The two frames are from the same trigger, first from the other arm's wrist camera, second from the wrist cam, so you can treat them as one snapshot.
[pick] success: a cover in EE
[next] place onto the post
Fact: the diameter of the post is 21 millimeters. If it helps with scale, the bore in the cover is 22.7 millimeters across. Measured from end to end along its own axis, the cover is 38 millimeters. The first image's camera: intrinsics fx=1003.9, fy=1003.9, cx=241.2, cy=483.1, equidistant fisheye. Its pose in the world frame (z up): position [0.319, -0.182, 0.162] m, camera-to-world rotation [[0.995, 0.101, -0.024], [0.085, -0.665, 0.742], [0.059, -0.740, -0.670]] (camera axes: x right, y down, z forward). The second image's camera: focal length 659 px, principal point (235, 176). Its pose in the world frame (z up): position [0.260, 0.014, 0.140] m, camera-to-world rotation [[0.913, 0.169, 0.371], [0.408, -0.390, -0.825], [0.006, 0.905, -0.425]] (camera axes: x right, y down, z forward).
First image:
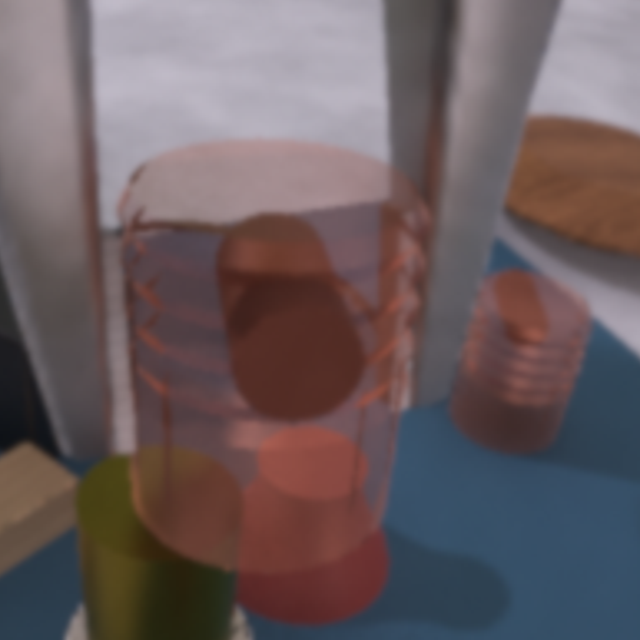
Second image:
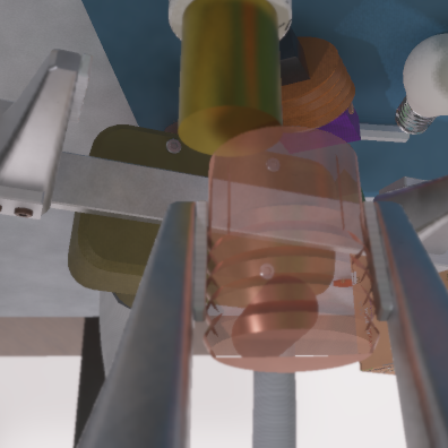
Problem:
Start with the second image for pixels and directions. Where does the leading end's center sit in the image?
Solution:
(282, 166)

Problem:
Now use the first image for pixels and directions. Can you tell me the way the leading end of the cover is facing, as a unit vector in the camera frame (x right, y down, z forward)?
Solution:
[-0.03, 0.79, 0.61]

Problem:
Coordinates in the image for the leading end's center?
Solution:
(259, 488)

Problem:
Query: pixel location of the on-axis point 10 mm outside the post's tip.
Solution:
(159, 437)

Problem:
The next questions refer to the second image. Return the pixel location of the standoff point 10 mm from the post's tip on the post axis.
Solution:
(230, 178)

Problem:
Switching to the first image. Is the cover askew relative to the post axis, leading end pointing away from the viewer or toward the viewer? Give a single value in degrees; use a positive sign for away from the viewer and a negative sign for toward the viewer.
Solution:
-4

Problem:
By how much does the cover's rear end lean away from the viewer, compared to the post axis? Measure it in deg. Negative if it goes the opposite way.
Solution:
+4

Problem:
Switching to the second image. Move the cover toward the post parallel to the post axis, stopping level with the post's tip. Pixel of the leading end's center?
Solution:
(282, 146)

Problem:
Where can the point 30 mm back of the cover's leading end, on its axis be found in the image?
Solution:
(289, 307)

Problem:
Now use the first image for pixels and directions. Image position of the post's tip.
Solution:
(159, 499)

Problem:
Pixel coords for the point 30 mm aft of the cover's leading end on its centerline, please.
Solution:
(271, 258)

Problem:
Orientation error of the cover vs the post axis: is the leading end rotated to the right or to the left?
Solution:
right

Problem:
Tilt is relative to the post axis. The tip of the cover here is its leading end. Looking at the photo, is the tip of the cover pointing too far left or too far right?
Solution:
It's pointing too far right.

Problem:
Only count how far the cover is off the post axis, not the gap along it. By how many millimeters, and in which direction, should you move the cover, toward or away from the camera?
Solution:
2.0 mm away from the camera

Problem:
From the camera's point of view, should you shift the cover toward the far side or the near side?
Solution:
The far side

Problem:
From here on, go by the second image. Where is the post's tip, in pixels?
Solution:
(230, 133)

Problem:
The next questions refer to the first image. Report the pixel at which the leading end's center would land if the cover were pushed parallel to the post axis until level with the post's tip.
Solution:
(257, 515)
